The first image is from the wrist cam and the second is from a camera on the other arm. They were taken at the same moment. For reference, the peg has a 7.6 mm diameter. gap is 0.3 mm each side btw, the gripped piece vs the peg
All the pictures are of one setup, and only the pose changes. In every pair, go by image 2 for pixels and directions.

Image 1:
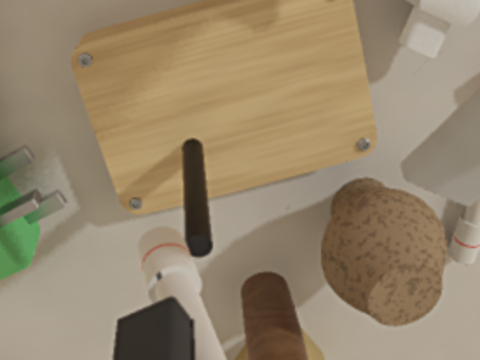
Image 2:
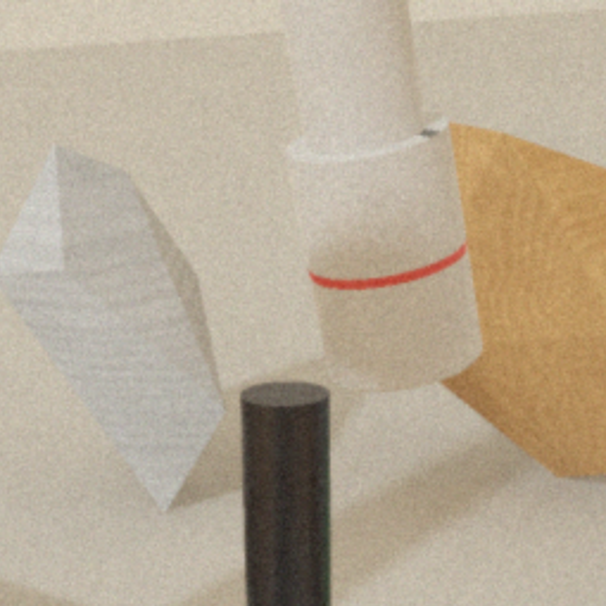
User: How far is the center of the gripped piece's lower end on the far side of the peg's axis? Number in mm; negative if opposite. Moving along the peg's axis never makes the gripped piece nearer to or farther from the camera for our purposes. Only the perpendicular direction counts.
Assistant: 1.6
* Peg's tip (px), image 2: [285, 393]

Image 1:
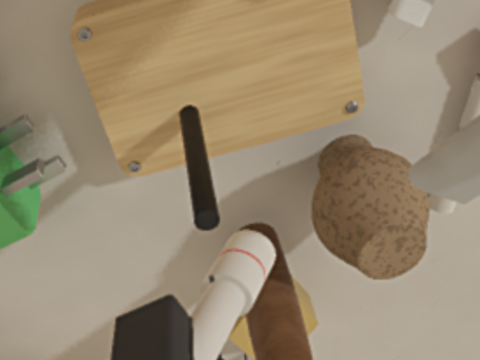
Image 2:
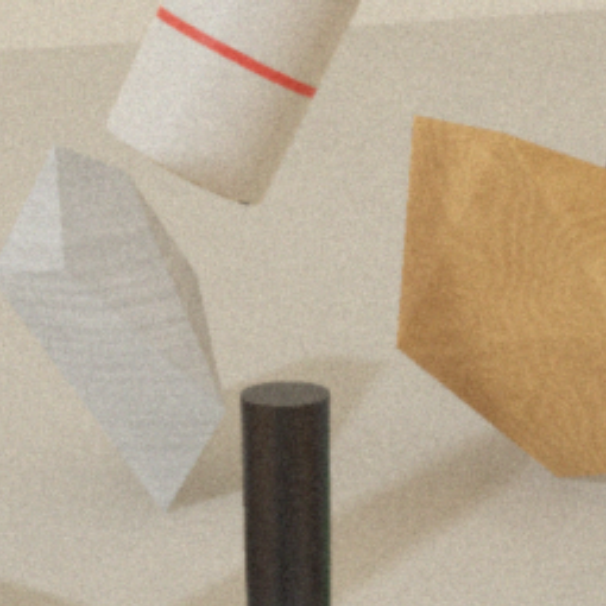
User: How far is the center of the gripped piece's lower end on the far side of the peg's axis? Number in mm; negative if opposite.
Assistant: -8.0
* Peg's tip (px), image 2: [285, 393]

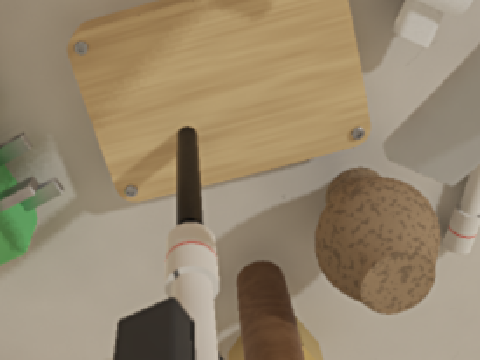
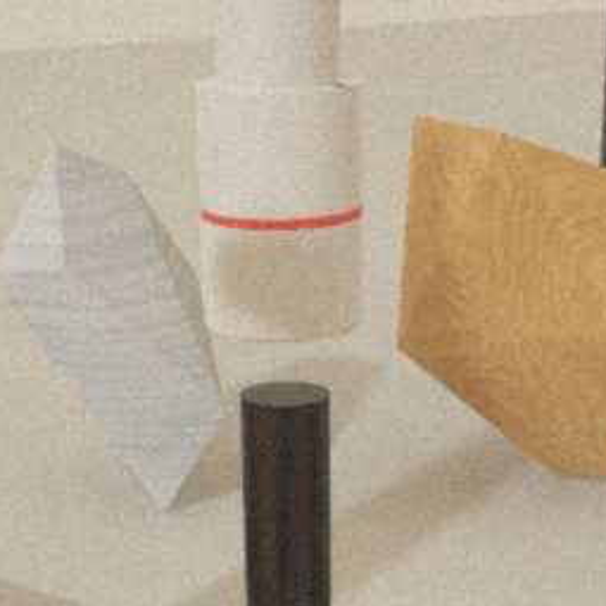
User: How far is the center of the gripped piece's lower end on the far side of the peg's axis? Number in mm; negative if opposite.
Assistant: 0.0
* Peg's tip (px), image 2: [285, 393]

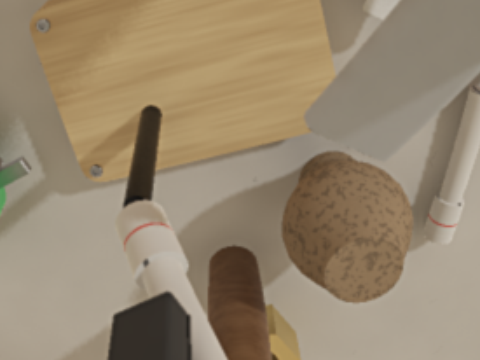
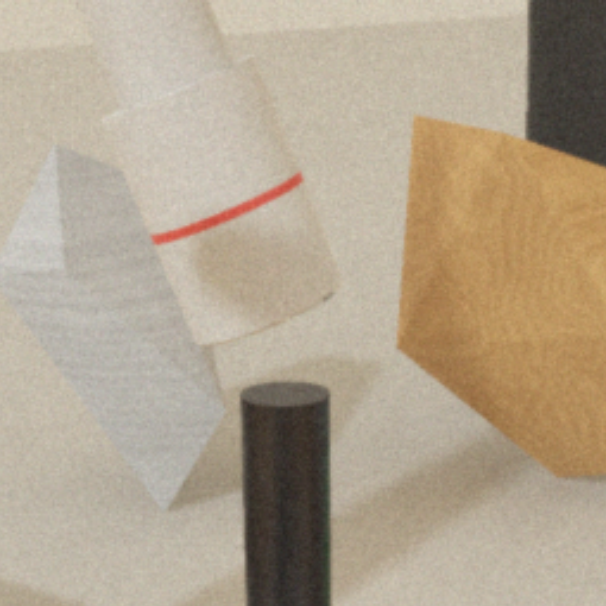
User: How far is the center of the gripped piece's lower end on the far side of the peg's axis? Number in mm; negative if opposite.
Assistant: -1.2
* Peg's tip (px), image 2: [285, 393]

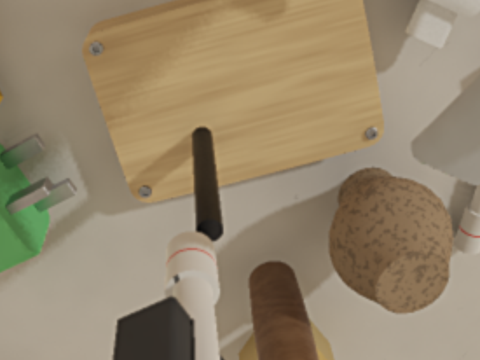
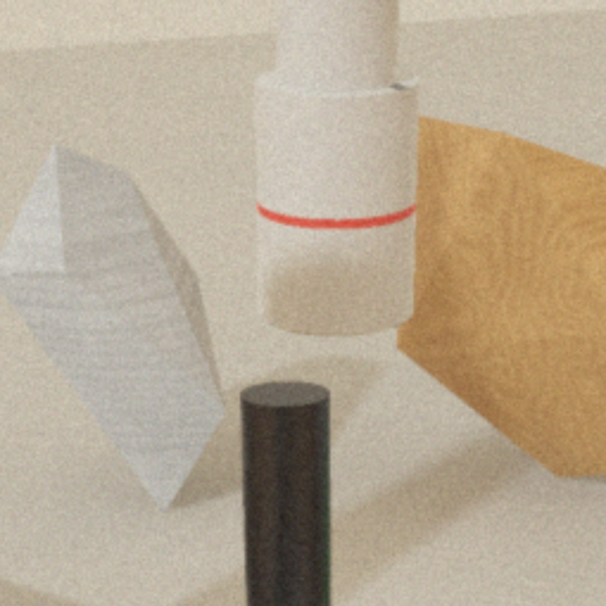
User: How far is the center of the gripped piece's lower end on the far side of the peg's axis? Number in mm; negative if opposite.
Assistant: 4.3
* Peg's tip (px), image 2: [285, 393]

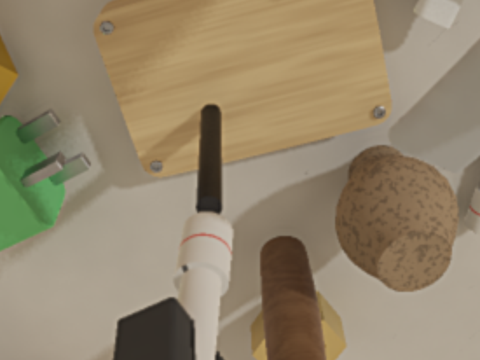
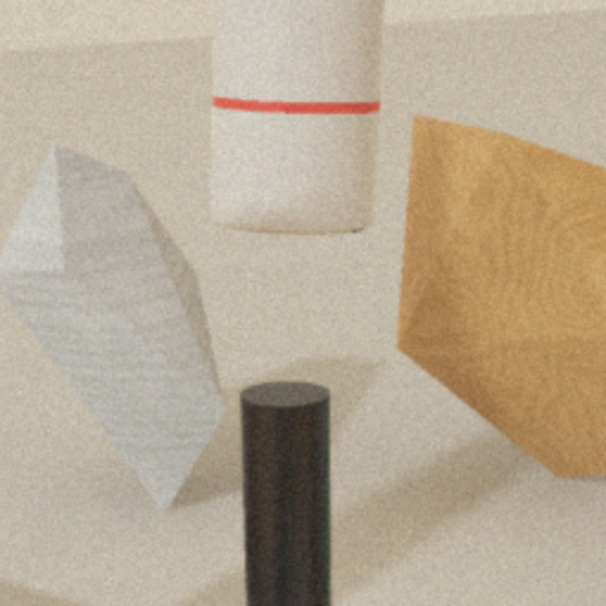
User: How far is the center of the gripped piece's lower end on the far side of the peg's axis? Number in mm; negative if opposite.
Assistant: -2.3
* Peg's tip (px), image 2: [285, 393]
